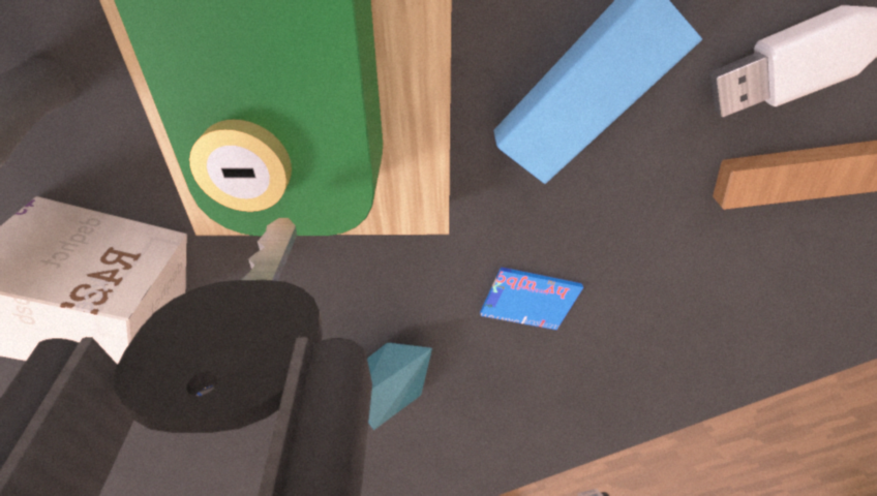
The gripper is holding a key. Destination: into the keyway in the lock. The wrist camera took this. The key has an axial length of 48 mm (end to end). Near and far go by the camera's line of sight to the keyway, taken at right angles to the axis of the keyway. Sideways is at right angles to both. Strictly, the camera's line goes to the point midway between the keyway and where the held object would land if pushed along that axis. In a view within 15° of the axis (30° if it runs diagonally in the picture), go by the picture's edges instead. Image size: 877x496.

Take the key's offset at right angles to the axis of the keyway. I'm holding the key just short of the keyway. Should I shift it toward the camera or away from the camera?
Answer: I should shift it toward the camera.
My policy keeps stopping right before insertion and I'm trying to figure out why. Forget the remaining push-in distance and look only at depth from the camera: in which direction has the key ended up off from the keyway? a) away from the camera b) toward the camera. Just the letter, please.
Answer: a
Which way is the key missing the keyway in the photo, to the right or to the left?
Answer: It's missing it to the right.
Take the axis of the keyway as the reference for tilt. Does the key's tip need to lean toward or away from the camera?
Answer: It needs to lean toward the camera.
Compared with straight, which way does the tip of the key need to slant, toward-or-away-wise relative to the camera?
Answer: Toward the camera
